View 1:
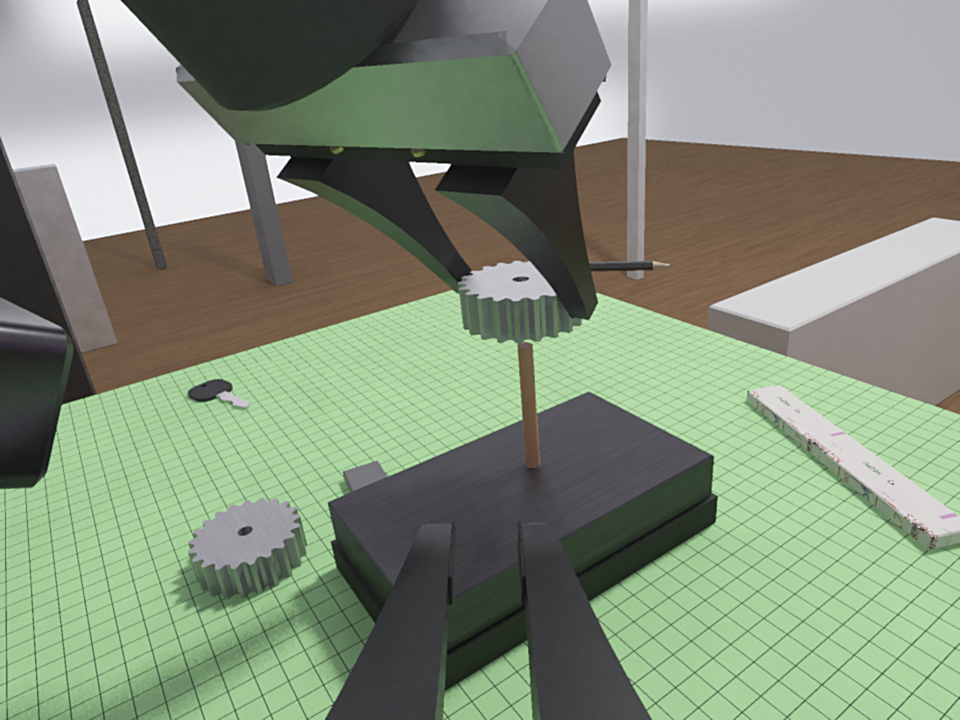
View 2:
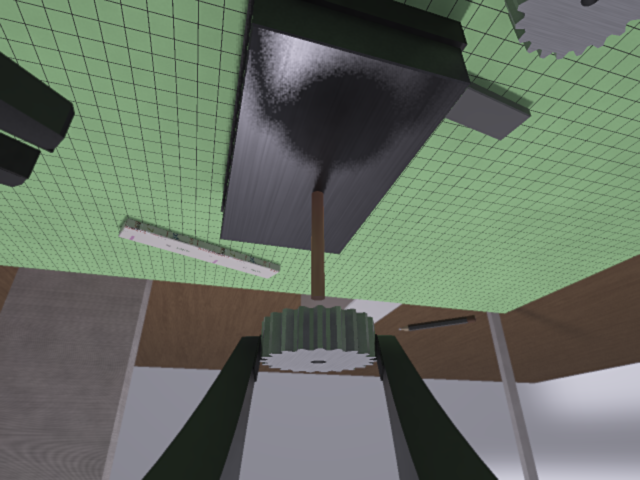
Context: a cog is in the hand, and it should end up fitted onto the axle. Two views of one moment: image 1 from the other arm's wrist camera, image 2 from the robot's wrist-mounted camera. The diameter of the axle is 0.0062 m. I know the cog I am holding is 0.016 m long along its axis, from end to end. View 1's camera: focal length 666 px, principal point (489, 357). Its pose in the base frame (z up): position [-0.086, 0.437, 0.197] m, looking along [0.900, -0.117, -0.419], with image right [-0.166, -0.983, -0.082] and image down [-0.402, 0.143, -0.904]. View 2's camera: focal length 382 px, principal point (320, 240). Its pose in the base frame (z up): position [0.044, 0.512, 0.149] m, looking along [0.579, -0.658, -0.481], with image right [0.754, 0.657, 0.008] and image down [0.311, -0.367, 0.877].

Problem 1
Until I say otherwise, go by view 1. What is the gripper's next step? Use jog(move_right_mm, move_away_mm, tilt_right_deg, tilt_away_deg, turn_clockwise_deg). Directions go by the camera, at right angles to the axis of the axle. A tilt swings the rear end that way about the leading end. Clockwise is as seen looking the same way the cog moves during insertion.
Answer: jog(0.0, 0.0, 0, 0, 0)
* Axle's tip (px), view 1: (525, 345)
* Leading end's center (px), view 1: (523, 318)
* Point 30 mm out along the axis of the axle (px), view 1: (520, 271)
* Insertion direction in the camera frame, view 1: [0.08, 0.90, 0.42]
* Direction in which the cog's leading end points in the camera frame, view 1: [0.08, 0.90, 0.42]
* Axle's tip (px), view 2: (318, 298)
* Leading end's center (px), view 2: (318, 323)
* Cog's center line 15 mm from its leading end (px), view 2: (318, 359)
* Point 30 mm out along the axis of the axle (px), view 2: (318, 369)
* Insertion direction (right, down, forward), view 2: [-0.01, -0.88, 0.48]
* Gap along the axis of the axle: 11.3 mm
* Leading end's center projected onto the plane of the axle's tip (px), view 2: (318, 298)
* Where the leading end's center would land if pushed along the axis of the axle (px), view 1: (525, 345)
